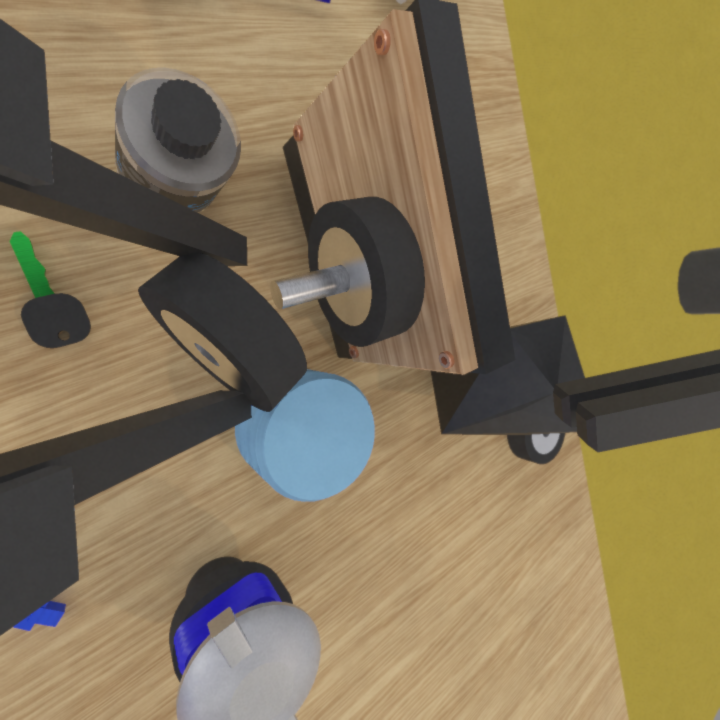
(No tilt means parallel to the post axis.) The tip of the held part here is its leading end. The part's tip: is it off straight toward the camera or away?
Away, by 4°.
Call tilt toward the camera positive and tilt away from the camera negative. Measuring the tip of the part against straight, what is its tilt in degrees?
-4°
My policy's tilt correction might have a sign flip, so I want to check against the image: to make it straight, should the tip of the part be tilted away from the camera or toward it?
The tip should be tilted toward the camera.
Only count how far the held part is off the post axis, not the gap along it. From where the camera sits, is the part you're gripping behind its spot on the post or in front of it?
Behind
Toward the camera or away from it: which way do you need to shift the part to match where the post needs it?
Toward
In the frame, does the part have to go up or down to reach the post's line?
It has to go up in the frame.
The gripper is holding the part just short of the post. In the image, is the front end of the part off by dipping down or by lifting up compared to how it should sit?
up
